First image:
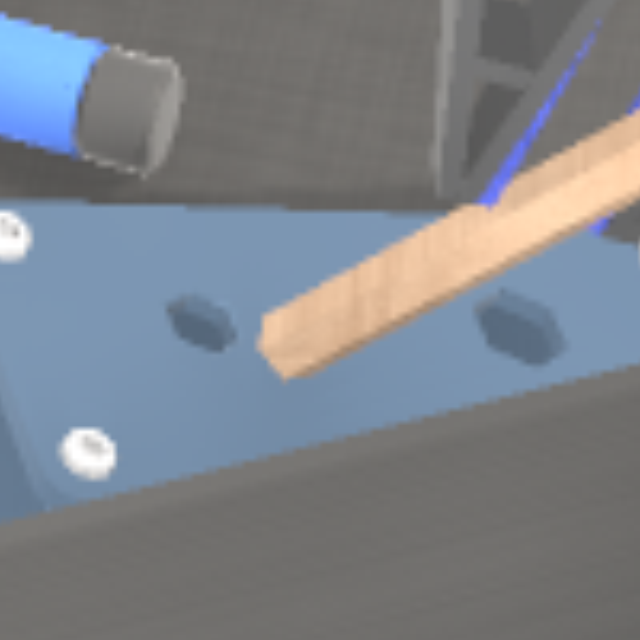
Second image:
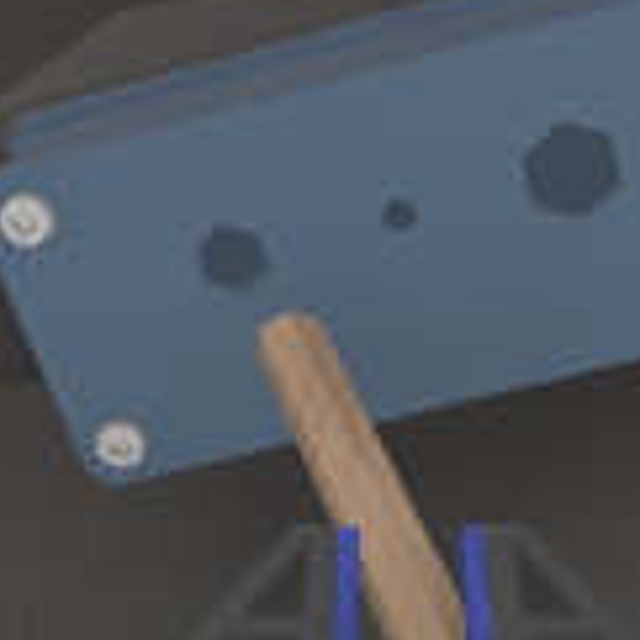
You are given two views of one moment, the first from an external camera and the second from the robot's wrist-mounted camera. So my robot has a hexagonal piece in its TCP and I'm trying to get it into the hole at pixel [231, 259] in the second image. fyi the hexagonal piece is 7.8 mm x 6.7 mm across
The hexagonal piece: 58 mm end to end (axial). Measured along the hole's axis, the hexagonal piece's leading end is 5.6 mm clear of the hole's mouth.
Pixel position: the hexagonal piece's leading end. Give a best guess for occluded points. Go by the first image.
(285, 347)
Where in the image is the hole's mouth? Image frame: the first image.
(203, 321)
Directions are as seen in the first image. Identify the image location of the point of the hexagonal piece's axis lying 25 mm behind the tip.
(455, 254)
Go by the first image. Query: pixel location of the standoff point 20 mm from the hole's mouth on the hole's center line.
(276, 187)
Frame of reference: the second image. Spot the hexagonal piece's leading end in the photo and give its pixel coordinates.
(288, 338)
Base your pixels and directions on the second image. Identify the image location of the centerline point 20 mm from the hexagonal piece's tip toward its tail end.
(346, 460)
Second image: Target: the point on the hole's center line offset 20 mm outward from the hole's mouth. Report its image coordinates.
(214, 340)
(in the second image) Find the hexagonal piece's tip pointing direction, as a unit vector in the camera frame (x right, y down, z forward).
[-0.34, -0.67, 0.66]
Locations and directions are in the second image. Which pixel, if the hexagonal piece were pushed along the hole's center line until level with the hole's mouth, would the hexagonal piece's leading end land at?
(291, 316)
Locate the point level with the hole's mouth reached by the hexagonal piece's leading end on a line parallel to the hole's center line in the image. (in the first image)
(265, 383)
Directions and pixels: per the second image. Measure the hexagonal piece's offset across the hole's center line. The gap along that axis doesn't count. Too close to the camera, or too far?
Too far.
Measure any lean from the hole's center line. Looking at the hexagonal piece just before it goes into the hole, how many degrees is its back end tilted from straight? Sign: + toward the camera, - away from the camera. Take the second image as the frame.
-10°
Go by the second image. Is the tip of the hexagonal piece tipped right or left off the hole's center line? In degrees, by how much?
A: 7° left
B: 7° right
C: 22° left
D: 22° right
C
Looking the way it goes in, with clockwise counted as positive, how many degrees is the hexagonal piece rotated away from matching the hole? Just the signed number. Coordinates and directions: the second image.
+15
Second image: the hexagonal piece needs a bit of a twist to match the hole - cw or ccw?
ccw
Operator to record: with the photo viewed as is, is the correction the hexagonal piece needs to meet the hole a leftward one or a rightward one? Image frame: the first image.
Leftward
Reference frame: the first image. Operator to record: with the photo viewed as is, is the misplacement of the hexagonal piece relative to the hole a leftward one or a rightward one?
Rightward
